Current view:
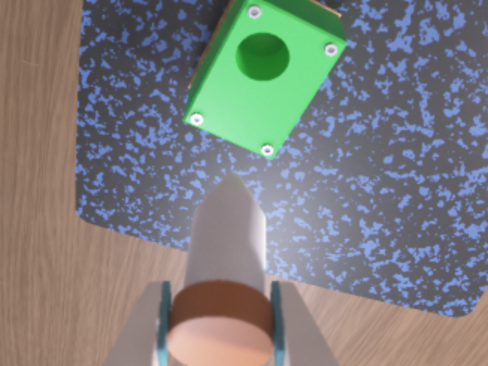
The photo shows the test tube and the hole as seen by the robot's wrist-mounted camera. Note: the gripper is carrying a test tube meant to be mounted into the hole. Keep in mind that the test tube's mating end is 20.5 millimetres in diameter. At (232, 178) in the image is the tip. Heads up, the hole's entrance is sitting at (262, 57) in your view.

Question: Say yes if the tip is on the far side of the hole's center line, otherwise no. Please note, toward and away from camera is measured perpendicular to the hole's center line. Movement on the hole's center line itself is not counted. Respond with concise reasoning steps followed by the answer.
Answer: Tip at (232, 178), hole at (262, 57)
Gap along the axis ≈ 90.1 mm
Pushed straight in, it lands at (243, 53)
Its miss has a component of 2.9 px to the near side
Scale that way ≈ 2.06 px/mm
Offset = 2.9 / 2.06 = 1.4 mm
Final answer: No

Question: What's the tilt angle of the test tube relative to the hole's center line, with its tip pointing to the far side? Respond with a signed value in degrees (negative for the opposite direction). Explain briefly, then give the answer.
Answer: Tip at (232, 178)
50 mm back along its center line: (222, 312)
If it were straight, that would be at (221, 305)
The difference has a component of 7.8 px to the far side
At about 2.6 px/mm, that's 7.8 / 2.6 = 3.0 mm
Its tail end leans asin(3.0 / 50) = 3° that way, so its tip points to the near side
Final answer: -3

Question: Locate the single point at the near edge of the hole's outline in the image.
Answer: (264, 32)

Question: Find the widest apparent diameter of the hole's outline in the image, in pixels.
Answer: 55

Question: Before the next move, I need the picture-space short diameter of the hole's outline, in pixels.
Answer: 49

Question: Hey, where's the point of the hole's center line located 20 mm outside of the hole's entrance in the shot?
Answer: (262, 78)

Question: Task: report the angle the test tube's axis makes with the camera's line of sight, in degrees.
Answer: 41

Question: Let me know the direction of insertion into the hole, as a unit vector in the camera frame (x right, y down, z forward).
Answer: [0.07, -0.55, 0.83]

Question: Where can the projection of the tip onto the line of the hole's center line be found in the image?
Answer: (260, 183)
